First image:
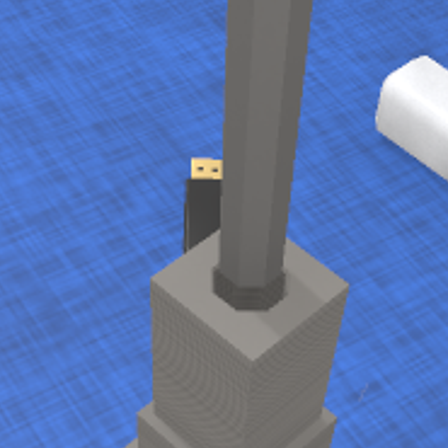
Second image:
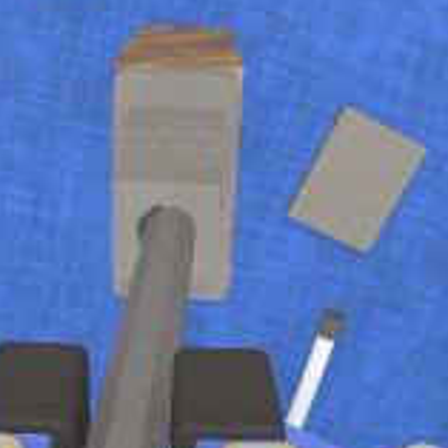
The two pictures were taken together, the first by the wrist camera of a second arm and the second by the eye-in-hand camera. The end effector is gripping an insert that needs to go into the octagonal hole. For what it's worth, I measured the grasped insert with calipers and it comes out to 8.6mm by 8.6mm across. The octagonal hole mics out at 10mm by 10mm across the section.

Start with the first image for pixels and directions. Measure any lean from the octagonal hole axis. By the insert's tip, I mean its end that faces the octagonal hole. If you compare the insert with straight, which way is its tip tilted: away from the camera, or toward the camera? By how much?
Away from the camera, 2.1 degrees
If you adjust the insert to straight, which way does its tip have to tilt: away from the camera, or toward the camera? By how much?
Toward the camera, 2.1 degrees
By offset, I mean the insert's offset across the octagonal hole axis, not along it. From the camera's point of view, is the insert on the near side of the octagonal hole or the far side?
The far side.
